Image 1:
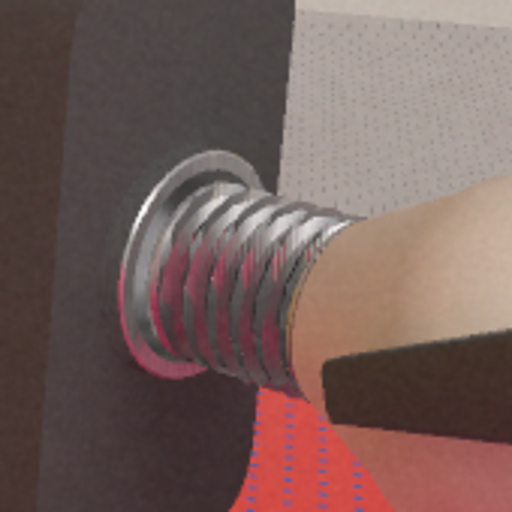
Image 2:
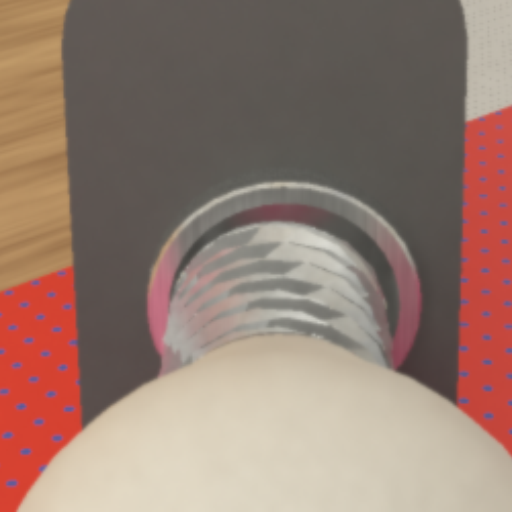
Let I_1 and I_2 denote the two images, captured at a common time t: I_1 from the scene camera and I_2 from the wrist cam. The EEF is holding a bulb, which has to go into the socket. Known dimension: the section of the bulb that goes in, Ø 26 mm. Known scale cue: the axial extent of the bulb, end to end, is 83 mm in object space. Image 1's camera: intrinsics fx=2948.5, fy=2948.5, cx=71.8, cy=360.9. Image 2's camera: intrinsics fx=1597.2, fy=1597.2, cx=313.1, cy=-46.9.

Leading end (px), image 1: [202, 270]
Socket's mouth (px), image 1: [199, 266]
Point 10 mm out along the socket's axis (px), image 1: [255, 283]
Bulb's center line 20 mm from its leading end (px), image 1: [317, 304]
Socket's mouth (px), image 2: [284, 308]
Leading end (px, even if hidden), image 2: [276, 314]
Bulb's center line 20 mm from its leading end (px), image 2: [278, 412]
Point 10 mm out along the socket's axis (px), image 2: [285, 354]
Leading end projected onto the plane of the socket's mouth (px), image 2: [276, 308]
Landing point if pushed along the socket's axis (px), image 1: [195, 267]
